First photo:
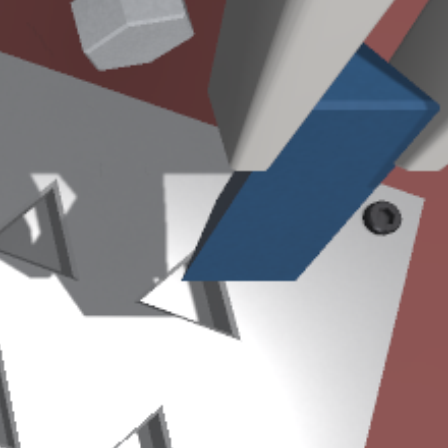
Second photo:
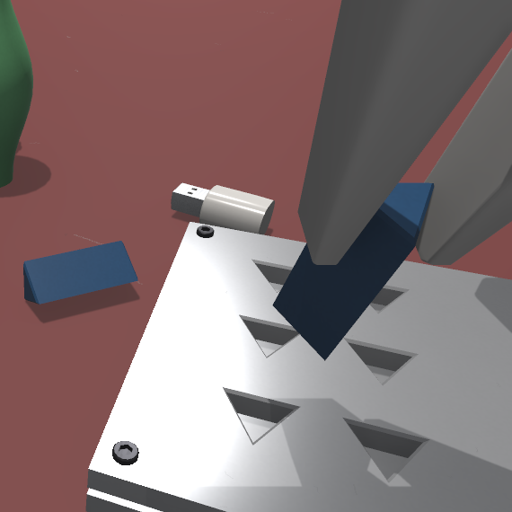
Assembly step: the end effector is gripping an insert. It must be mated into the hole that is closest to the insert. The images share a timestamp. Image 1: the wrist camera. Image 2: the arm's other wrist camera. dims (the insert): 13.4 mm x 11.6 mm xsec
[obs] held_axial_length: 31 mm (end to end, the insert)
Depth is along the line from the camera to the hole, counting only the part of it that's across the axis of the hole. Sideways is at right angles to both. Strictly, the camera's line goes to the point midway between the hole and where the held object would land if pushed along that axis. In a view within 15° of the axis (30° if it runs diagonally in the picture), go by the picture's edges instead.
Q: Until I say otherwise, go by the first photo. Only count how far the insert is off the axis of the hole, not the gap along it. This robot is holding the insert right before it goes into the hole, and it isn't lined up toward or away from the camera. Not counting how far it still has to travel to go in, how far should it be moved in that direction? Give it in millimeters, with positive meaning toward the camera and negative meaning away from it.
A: -4.5 mm
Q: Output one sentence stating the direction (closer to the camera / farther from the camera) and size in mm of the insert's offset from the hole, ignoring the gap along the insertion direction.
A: The insert is 4.5 mm closer to the camera.
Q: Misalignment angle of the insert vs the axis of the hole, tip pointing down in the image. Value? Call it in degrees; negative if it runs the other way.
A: 15
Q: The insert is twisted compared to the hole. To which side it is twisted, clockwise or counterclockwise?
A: Counterclockwise
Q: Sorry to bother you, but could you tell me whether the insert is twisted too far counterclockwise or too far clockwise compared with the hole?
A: Counterclockwise
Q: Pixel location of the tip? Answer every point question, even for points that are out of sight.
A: (229, 255)
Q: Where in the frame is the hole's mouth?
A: (195, 291)
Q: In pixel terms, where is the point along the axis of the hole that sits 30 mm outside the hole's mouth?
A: (300, 236)
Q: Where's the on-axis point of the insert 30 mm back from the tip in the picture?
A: (352, 80)
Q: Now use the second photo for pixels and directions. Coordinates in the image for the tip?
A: (313, 324)
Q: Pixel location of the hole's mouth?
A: (258, 412)
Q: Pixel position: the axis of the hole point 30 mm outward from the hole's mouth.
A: (297, 293)
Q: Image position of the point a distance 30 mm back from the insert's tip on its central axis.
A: (394, 205)
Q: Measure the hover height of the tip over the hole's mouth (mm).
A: 22.7 mm
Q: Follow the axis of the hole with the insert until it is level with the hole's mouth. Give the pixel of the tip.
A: (281, 410)
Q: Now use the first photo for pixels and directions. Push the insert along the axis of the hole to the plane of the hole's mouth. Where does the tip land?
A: (162, 293)
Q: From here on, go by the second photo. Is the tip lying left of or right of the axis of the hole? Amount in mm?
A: Right, 4.1 mm
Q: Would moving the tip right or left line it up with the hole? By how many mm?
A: Left, 4.1 mm
